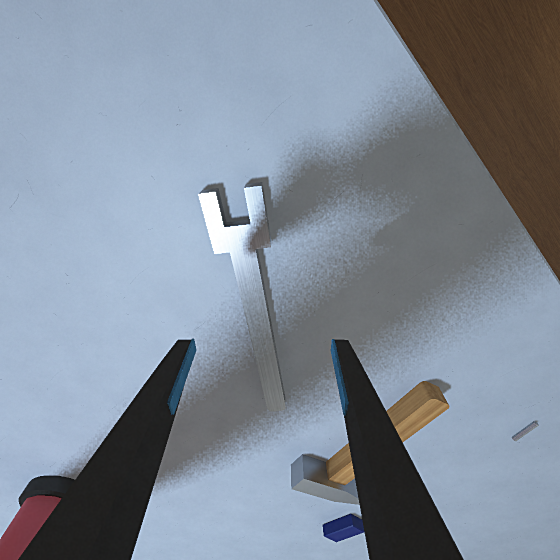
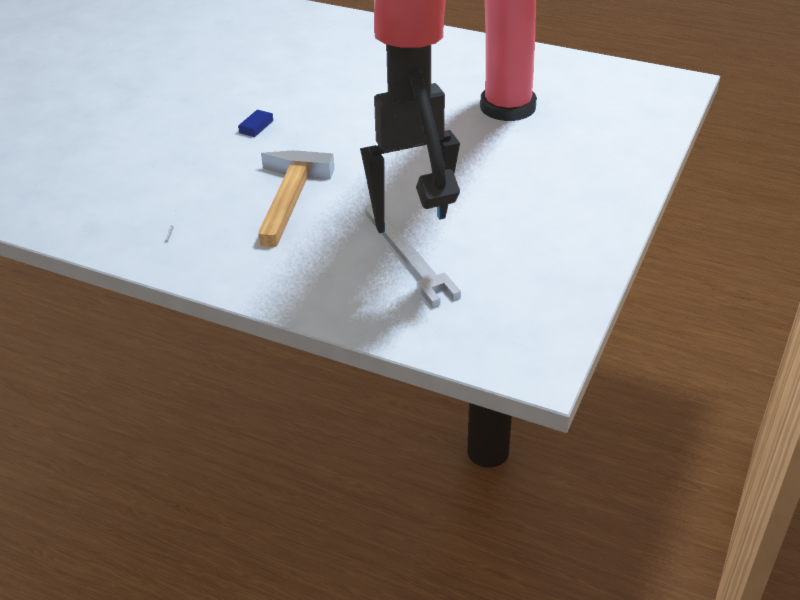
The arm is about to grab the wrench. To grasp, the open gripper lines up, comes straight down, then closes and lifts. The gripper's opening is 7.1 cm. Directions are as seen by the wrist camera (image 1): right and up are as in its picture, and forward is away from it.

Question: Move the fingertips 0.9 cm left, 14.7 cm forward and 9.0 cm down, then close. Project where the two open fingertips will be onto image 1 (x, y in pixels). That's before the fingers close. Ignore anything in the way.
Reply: (227, 401) and (296, 401)

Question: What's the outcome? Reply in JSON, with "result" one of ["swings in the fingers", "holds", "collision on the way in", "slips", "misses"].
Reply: {"result": "swings in the fingers"}

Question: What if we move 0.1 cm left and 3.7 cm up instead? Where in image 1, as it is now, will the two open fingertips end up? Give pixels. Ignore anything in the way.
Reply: (194, 274) and (329, 273)

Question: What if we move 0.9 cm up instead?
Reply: (195, 327) and (331, 327)

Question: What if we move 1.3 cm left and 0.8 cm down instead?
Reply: (170, 359) and (305, 360)

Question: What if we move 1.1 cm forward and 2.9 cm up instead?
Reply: (201, 288) and (327, 288)

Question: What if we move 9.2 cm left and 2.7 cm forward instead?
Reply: (59, 334) and (173, 334)

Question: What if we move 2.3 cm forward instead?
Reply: (206, 335) and (324, 336)

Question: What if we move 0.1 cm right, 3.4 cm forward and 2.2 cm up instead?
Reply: (212, 298) and (323, 298)
